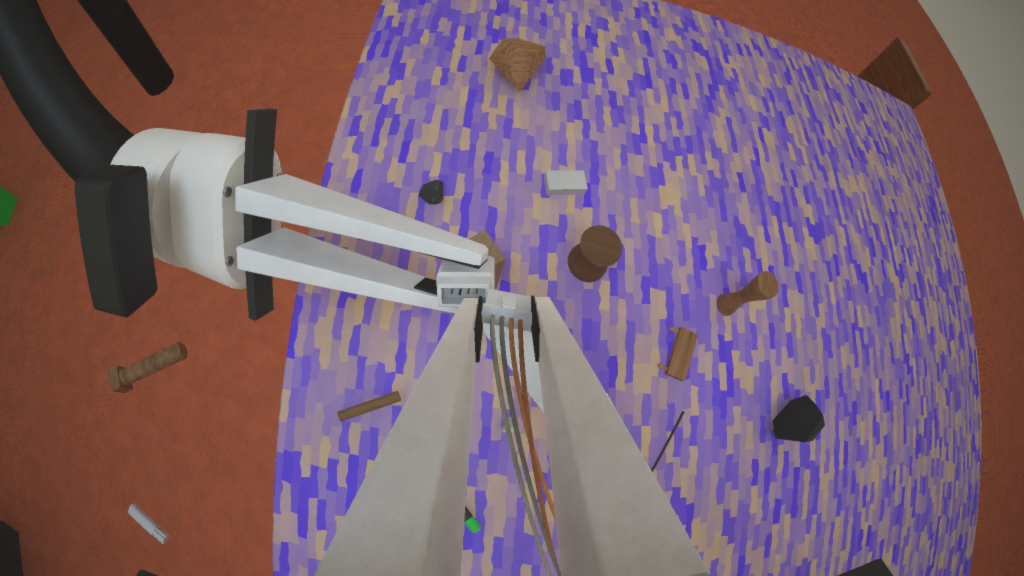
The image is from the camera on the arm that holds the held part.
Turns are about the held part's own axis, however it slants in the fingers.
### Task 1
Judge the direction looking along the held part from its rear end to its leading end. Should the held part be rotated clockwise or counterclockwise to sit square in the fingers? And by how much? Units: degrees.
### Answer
12° counterclockwise
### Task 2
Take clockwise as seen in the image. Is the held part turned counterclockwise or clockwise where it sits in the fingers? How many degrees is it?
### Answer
12° clockwise
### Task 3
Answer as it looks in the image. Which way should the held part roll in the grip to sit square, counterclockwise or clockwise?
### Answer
counterclockwise
